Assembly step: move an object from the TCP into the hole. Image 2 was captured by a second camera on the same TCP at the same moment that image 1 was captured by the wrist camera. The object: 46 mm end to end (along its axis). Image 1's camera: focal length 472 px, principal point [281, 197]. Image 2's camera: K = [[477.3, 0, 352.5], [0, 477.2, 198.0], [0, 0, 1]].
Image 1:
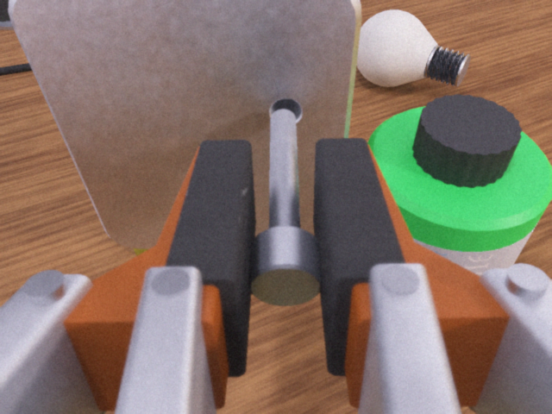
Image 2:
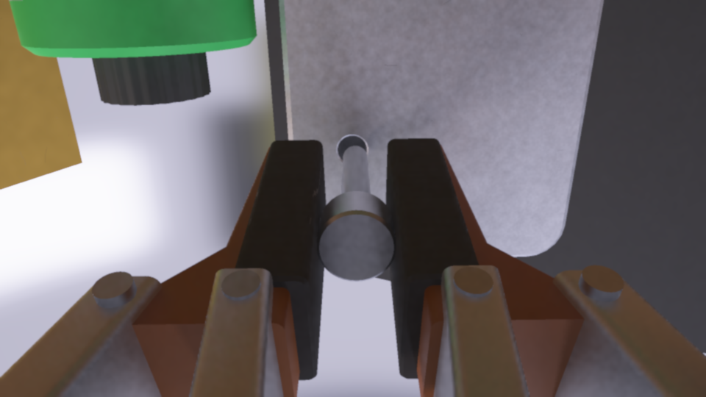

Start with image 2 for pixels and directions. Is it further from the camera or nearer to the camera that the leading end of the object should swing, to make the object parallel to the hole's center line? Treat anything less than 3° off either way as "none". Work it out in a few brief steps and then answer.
If it were straight, the object would be seen about 18° from end-on
It's seen about 18° from end-on
Its back end leans 18 - 18 = 0°
Answer: none
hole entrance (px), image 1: [285, 112]
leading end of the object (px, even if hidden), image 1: [283, 117]
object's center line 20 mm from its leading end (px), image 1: [283, 177]
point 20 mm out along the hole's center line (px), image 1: [287, 170]
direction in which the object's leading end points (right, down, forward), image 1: [-0.01, -0.73, 0.69]
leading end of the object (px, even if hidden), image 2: [355, 156]
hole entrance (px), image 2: [352, 150]
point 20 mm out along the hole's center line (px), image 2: [352, 178]
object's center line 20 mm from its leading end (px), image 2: [355, 186]
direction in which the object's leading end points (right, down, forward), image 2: [0.00, -0.38, 0.92]
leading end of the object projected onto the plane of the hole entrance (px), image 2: [355, 153]
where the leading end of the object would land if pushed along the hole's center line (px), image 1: [283, 110]
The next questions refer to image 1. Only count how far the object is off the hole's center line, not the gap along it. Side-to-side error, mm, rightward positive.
-0.7 mm
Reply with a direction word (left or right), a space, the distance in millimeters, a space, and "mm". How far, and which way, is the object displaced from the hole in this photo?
left 0.7 mm
